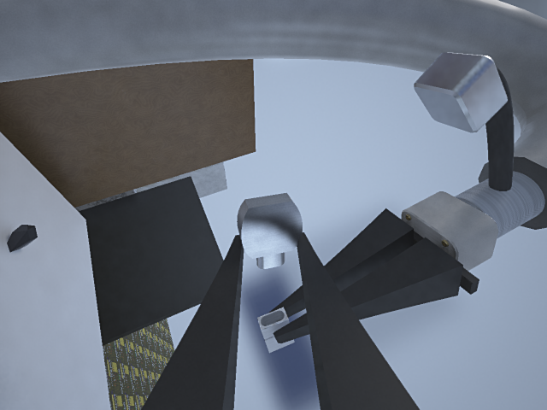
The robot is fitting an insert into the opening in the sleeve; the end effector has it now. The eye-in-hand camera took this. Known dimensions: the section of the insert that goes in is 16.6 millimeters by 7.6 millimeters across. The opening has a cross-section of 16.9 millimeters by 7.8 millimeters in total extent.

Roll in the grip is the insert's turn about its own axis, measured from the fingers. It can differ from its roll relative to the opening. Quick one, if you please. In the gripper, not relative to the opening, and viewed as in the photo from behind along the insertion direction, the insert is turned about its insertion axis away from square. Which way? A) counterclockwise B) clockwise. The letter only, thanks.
A

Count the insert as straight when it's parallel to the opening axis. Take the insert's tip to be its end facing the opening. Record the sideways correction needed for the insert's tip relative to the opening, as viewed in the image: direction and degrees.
Right, 10°

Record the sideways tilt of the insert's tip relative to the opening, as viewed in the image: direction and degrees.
Left, 10°

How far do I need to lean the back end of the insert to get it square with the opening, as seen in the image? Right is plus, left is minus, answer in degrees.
-10°

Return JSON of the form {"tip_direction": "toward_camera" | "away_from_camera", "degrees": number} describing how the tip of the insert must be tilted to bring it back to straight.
{"tip_direction": "away_from_camera", "degrees": 3}

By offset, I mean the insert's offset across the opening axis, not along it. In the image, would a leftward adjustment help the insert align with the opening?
Yes

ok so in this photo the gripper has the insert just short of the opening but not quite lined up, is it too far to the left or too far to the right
too far to the right

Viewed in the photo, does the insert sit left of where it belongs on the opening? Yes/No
No
